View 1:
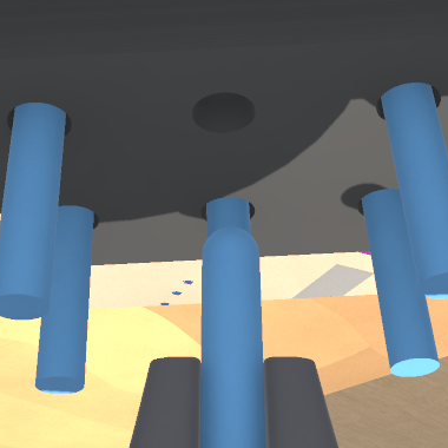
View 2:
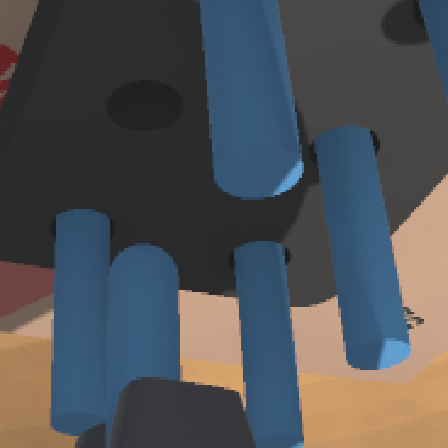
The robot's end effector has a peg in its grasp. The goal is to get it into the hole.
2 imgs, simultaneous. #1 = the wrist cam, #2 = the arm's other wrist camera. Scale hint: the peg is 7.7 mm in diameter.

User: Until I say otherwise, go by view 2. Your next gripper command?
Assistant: Swing the peg's tail end 2 degrees nearer to the camera, pivoting on its leading end. Then push it straight in.

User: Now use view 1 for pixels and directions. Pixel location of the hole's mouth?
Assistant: [223, 113]

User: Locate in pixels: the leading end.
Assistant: [230, 231]

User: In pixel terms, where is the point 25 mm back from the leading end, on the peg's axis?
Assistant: [232, 412]

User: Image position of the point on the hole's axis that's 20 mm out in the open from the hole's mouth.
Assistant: [230, 226]

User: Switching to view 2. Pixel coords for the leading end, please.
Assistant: [143, 249]

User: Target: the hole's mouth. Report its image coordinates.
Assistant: [144, 106]

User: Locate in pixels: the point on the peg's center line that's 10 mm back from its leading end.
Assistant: [143, 330]

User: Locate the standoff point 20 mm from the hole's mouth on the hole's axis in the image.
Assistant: [148, 241]

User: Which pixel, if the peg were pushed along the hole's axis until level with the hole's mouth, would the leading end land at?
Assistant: [139, 105]

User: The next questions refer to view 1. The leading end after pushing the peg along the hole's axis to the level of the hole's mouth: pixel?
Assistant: [223, 110]
